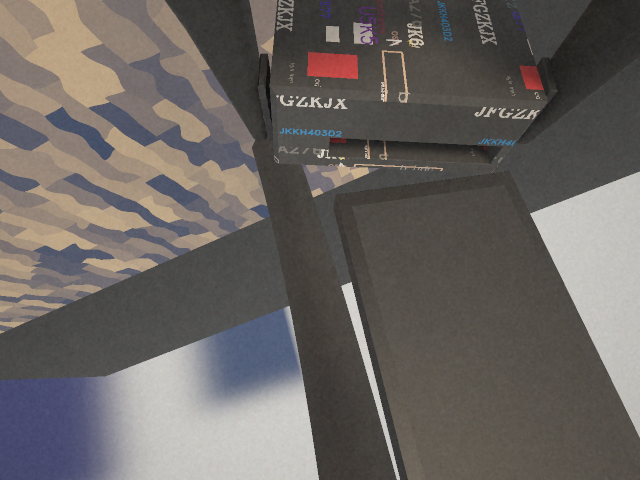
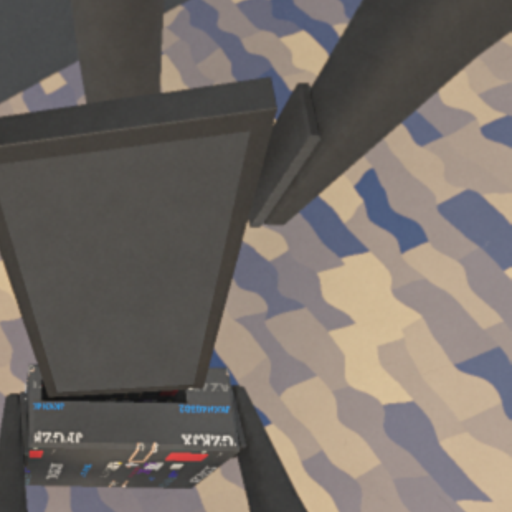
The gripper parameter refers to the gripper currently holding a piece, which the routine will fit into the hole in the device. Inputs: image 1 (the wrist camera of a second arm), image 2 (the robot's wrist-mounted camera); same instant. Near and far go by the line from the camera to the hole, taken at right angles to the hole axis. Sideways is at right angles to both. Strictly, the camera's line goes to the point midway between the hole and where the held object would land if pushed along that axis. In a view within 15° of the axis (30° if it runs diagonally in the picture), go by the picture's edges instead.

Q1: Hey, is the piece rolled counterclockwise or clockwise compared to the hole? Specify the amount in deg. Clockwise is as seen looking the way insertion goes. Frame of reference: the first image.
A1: 0°
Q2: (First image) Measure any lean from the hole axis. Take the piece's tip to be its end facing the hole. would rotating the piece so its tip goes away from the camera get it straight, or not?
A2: yes
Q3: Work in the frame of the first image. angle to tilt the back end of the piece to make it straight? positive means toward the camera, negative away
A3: +4°
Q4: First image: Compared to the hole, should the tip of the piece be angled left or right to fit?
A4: Right.
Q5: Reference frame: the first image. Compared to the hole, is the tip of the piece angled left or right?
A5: Left.
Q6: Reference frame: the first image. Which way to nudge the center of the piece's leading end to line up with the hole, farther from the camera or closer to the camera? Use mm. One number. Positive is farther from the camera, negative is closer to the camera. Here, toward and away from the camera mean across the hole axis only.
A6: 4.1
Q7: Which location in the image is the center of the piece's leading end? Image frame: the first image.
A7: (421, 188)
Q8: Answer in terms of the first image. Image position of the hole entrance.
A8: (413, 151)
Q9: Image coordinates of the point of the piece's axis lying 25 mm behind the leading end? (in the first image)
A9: (447, 258)
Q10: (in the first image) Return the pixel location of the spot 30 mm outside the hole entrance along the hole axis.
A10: (422, 226)
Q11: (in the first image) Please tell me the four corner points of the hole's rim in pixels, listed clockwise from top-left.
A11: (330, 138), (502, 147), (489, 164), (327, 156)
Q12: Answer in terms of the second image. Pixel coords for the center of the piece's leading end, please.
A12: (123, 383)
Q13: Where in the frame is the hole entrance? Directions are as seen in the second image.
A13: (113, 390)
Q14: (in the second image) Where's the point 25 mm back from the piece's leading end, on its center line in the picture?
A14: (122, 357)
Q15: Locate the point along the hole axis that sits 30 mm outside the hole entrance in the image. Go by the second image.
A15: (128, 361)
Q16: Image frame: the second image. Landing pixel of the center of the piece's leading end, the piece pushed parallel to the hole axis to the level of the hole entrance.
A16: (114, 400)
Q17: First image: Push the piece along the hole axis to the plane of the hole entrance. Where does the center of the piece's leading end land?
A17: (416, 143)
